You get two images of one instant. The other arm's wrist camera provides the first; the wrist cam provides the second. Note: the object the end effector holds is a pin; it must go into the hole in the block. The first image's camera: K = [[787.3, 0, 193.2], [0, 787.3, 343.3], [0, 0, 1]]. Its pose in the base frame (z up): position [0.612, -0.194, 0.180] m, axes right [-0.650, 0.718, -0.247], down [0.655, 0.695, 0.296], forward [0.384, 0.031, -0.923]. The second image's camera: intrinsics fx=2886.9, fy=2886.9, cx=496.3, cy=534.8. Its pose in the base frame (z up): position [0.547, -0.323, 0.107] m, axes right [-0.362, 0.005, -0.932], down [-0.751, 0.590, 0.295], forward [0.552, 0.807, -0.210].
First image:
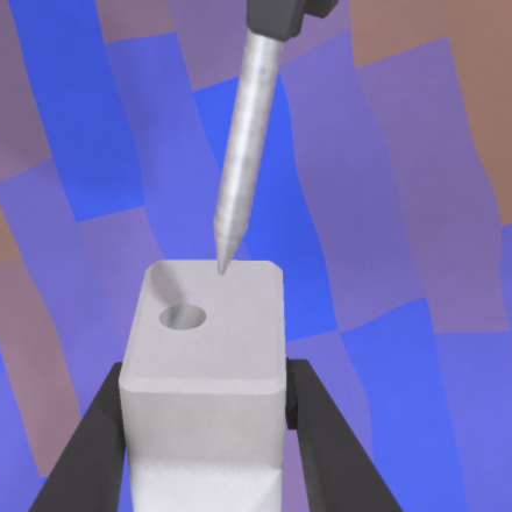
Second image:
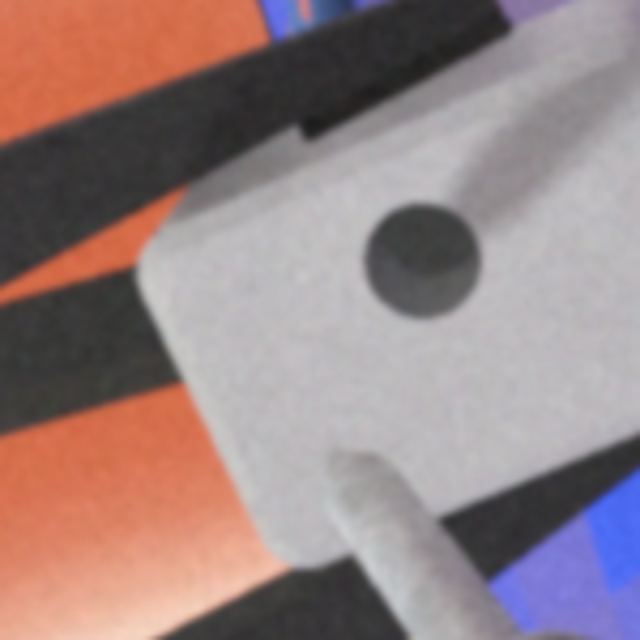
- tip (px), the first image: x=220, y=275
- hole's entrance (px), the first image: x=182, y=316
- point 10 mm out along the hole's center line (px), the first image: x=179, y=257
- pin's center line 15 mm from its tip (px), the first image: x=242, y=161
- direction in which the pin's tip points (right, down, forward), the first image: [-0.16, 0.91, 0.37]
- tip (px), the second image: x=335, y=453
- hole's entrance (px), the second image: x=422, y=261
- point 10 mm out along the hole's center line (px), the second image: x=415, y=294
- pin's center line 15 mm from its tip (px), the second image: x=400, y=543
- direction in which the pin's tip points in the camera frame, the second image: [-0.28, -0.34, 0.90]
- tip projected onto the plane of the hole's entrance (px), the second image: x=348, y=404
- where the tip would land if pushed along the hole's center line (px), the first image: x=222, y=347

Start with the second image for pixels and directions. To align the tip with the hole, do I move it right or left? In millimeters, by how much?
4.5 mm right

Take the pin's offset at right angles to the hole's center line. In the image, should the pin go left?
No

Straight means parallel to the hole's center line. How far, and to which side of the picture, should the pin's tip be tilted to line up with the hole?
16.8° to the right

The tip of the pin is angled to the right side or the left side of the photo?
It is angled to the left side.

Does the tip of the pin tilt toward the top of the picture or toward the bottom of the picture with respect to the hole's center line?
up

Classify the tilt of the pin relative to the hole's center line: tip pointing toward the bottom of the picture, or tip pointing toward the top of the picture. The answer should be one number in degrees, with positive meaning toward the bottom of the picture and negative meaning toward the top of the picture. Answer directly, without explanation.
-4.1

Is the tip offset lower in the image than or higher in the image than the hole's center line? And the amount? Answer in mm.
8.8 mm lower

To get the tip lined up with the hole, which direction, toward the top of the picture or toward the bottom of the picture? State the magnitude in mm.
8.8 mm up

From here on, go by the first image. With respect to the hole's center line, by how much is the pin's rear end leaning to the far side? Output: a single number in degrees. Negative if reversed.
12.9

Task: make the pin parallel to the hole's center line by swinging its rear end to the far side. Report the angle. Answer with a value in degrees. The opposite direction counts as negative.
-12.9
